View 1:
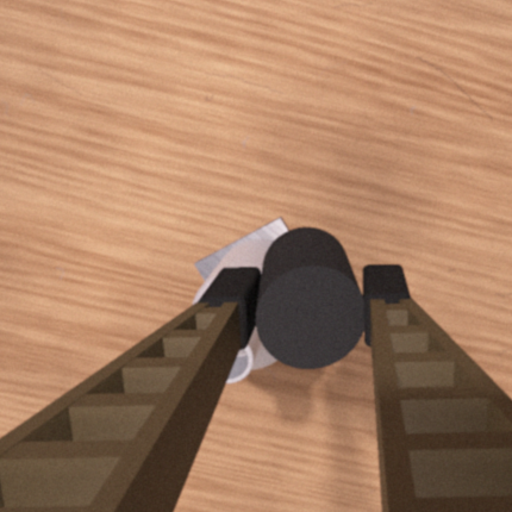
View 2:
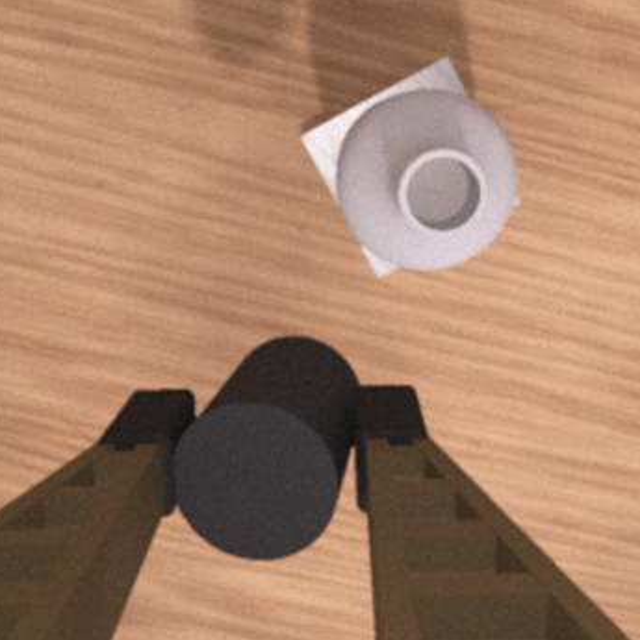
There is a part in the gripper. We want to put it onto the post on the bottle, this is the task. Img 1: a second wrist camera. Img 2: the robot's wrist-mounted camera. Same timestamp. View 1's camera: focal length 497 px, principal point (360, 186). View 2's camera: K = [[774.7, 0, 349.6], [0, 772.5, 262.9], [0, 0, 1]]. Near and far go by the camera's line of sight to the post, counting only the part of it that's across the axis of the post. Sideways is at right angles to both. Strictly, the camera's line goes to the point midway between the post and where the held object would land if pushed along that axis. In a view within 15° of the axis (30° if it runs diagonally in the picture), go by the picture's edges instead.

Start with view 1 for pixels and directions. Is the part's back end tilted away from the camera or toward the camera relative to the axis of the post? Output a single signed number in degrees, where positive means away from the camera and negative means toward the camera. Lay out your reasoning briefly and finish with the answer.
Leading end at (305, 267)
20 mm back along its center line: (309, 301)
If it were straight, that would be at (296, 302)
The difference has a component of 5.4 px toward the camera
At about 4.64 px/mm, that's 5.4 / 4.64 = 1.2 mm
Its back end leans asin(1.2 / 20) = 3° that way, so its leading end points away from the camera
=> -3
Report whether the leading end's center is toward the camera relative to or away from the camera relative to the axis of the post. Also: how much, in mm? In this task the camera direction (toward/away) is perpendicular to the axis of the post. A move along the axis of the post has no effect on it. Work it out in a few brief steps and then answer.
Leading end at (305, 267), post at (226, 359)
Gap along the axis ≈ 11.5 mm
Pushed straight on, it lands at (310, 252)
Its miss has a component of 129.3 px toward the camera
Scale that way ≈ 3.46 px/mm
Offset = 129.3 / 3.46 = 37.4 mm
=> Toward, 37.4 mm
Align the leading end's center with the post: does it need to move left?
Yes
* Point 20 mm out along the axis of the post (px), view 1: (204, 404)
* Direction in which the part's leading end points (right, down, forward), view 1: [-0.15, -0.18, 0.97]
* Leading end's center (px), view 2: (296, 398)
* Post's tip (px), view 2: (443, 194)
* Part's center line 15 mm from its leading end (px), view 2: (276, 438)
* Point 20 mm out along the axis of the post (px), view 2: (462, 209)
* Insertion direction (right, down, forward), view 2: [-0.01, -0.19, 0.98]
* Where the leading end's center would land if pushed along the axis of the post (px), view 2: (300, 374)
